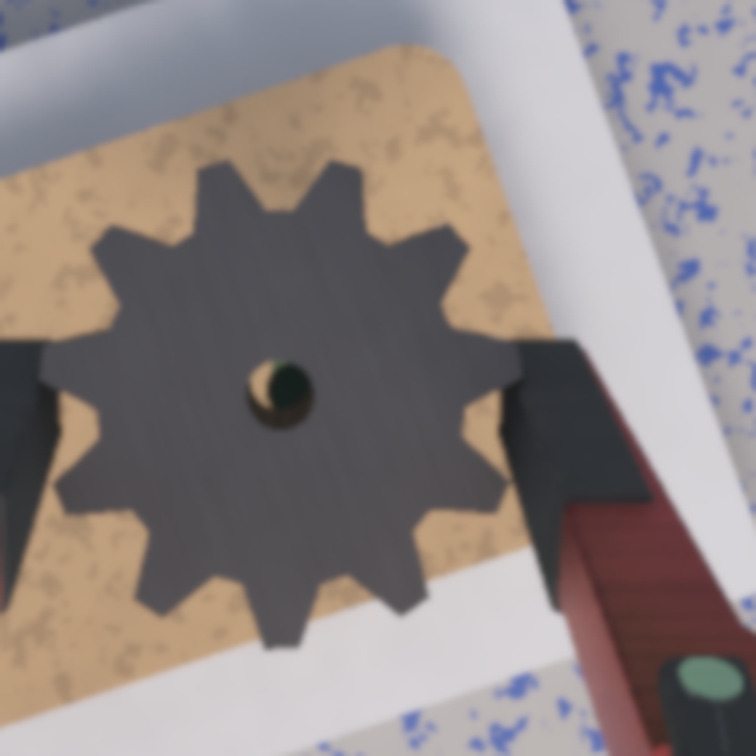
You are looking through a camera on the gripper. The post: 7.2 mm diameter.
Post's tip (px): [293, 390]
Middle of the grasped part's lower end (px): [280, 378]
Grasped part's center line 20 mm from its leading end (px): [280, 392]
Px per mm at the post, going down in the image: 7.8
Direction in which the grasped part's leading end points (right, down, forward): [0.00, 0.14, 0.99]
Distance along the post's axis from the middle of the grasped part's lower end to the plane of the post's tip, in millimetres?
Unclear when looking along the axis: probably 0 to 16 mm. A side view would help.
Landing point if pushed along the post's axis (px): [281, 376]
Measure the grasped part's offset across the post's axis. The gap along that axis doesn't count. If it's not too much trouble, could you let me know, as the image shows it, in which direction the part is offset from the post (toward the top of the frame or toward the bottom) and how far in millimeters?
Toward the top of the frame, 1.8 mm
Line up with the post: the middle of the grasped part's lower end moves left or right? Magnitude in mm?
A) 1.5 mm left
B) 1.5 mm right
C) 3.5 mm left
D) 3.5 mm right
B
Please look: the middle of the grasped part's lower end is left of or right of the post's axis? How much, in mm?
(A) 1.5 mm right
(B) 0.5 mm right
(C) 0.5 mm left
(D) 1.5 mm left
D
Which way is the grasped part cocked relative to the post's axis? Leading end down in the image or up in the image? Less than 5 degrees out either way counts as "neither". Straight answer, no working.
neither
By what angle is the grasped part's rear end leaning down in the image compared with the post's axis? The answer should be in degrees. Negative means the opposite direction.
-3
